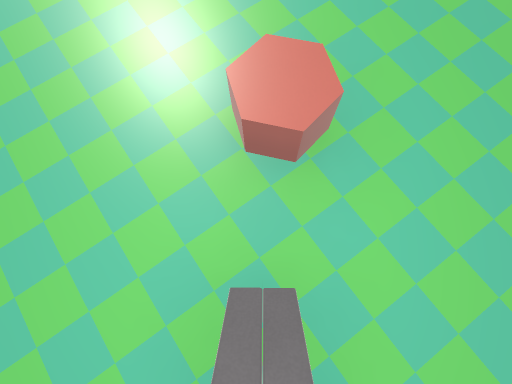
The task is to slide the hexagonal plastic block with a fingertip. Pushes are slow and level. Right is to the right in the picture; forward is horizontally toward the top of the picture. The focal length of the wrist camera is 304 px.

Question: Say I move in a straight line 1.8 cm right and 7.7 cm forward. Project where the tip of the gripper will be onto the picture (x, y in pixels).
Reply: [308, 96]

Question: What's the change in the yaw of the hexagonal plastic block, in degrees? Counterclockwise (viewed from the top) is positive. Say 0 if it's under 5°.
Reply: 26
